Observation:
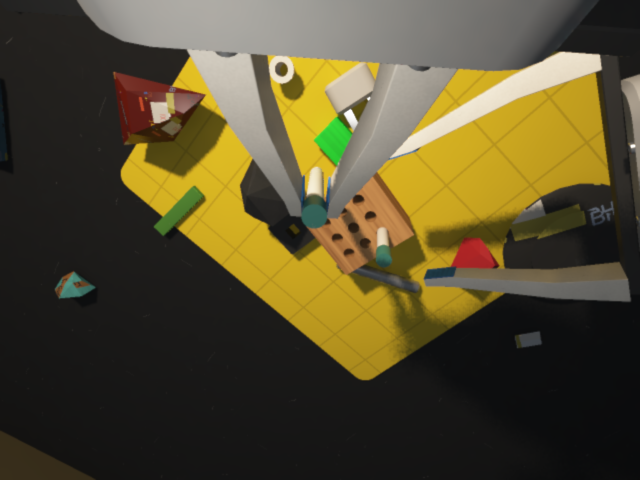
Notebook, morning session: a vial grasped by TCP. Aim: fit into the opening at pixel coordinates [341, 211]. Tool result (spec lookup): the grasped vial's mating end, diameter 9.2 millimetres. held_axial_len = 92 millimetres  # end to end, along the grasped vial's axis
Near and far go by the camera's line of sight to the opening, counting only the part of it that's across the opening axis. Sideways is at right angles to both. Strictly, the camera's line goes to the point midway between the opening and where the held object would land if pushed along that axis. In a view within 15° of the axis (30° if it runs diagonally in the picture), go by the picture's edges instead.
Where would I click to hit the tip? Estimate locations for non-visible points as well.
[316, 173]
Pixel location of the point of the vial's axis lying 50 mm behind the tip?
[315, 191]
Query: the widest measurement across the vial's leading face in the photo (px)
12 px
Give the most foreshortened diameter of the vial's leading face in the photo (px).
12 px
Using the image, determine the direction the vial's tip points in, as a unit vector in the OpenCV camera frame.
[0.00, -0.38, 0.92]
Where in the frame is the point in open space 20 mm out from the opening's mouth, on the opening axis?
[339, 220]
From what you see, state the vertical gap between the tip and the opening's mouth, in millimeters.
41.8 mm
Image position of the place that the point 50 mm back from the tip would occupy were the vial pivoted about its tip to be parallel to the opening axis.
[302, 194]
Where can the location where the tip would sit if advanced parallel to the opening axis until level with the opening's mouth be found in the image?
[325, 161]
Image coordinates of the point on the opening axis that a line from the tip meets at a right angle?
[336, 230]
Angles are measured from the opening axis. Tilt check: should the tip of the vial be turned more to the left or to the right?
right
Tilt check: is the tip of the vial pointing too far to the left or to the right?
left
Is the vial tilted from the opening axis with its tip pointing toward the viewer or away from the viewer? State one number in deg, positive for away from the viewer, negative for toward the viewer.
4.6
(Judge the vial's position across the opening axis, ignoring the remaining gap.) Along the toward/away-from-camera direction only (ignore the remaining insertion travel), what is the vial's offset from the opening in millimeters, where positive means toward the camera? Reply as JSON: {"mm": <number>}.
{"mm": 33.2}
